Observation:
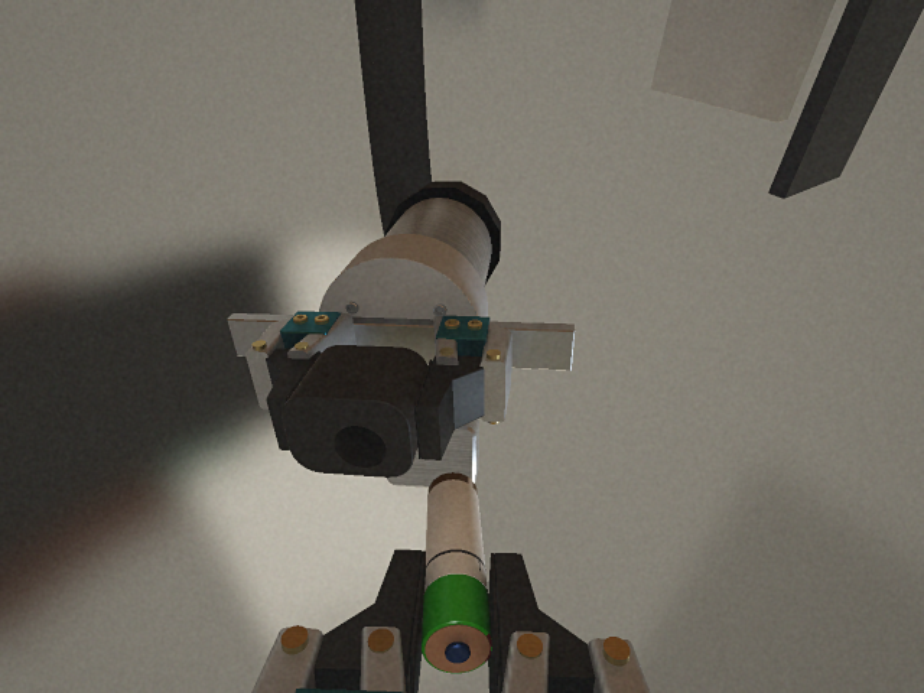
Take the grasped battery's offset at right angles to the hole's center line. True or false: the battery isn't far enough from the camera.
False

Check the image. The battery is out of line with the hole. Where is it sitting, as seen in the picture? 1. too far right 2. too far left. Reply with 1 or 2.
1

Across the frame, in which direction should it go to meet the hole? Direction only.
left

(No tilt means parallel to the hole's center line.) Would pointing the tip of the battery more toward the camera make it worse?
No

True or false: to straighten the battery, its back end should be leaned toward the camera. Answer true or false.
false

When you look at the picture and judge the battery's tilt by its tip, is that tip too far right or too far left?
The tip is too far left.

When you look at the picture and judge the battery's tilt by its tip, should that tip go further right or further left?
The tip should go further right.
